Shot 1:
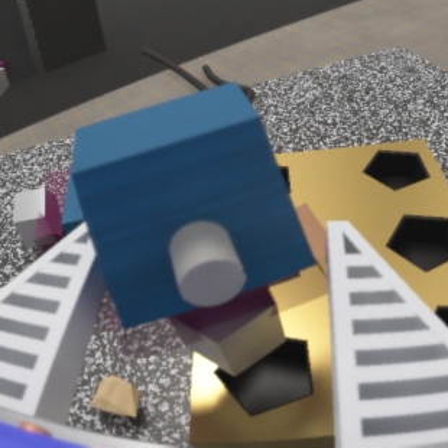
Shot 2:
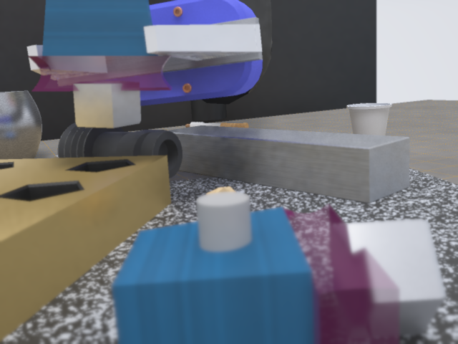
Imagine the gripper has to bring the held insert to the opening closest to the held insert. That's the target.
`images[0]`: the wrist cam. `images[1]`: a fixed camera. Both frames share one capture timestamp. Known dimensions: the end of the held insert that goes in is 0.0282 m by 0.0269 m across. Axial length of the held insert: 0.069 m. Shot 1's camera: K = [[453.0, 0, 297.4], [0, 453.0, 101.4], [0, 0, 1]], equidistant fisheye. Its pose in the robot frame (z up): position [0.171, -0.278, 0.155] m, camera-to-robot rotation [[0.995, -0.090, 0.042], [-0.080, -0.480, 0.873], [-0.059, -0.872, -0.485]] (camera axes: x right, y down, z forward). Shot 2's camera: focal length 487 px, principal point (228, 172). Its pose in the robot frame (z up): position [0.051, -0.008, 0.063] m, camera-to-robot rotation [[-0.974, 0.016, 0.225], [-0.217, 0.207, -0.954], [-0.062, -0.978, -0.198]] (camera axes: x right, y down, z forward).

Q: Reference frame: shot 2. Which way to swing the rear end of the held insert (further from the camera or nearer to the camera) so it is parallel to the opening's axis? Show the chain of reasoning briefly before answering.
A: If it were straight, the held insert would be seen about 85° from end-on
It's seen about 82° from end-on
Its rear end leans 85 - 82 = 3° nearer to the camera, so its lower end points further from the camera
So: Further
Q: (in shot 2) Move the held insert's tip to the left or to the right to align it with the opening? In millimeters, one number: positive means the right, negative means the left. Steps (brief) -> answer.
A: Lower end at (107, 123), opening at (102, 165)
Gap along the axis ≈ 19.4 mm
Pushed straight in, it lands at (112, 166)
Its miss has a component of 9.7 px to the right
Scale that way ≈ 2.24 px/mm
Offset = 9.7 / 2.24 = 4.3 mm
So: -4.3
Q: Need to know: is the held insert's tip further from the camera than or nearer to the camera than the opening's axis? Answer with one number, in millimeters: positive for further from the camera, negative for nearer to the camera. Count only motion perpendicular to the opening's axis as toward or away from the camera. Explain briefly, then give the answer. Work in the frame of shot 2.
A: Shot 2: lower end at (107, 123), opening at (102, 165)
Shot 1: lower end at (236, 333), opening at (266, 370)
Let g be the gap along the axis, d the offset away from shot 2's camera, and s the offset to the right in shot 2
s ≈ 4.3 mm
In shot 2 it looks 18.3 mm out along the axis: 0.99 g + 0.16 d = 18.3
In shot 1 it looks 12.2 mm out along the axis: 0.47 g - 0.84 d - 0.26 s = 12.2
Solving: g = 19.3 mm, d = -5.1 mm
So: -5.1
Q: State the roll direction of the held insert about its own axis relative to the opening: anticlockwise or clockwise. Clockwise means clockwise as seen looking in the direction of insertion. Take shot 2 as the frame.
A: Anticlockwise
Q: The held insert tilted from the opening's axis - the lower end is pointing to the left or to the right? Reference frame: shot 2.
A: Left
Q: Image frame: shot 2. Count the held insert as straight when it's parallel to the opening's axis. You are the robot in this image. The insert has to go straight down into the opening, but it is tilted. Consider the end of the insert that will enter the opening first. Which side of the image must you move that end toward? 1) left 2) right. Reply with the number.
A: 2
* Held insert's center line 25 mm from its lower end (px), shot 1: (213, 277)
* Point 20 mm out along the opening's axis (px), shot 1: (258, 338)
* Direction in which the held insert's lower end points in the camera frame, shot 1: [0.13, 0.87, 0.47]
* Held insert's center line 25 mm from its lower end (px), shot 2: (104, 66)
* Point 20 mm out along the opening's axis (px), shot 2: (97, 122)
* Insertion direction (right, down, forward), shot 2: [0.06, 0.98, 0.20]
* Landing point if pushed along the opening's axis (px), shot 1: (246, 364)
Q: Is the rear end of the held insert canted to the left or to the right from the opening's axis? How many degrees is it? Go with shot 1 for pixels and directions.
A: 3° left
